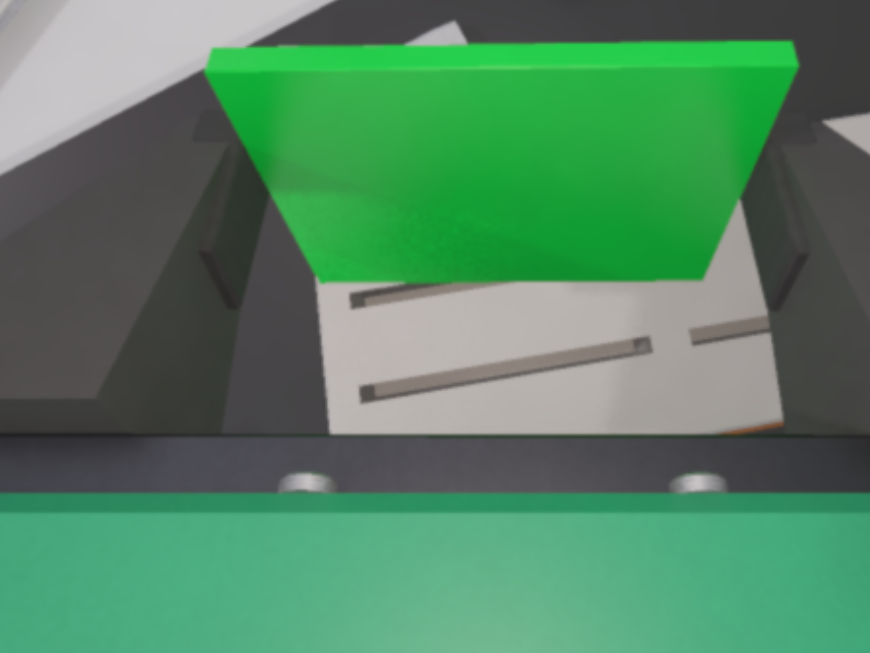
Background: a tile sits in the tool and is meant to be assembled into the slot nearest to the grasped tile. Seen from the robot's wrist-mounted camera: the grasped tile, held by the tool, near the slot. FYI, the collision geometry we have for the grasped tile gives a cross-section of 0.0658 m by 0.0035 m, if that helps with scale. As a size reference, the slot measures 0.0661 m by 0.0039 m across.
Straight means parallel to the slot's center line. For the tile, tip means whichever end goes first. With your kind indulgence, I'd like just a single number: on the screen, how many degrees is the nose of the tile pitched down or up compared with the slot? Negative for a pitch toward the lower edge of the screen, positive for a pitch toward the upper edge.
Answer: -19°
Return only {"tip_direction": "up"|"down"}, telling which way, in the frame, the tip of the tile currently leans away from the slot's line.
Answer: {"tip_direction": "down"}
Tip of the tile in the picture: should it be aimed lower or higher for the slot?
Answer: higher
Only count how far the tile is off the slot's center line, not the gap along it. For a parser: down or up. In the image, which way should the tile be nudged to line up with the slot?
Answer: up
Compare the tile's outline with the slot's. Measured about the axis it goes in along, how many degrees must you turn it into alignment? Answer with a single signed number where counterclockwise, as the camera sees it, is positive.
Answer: +10 degrees
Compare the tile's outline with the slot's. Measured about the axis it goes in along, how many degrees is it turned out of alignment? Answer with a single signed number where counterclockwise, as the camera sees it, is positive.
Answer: -10 degrees
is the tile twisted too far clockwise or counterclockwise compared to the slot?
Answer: clockwise
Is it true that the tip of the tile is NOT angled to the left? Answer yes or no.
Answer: yes
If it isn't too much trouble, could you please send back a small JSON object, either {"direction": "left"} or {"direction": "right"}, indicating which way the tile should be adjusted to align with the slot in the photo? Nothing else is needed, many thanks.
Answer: {"direction": "left"}
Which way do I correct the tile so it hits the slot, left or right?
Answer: left
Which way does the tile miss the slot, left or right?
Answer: right
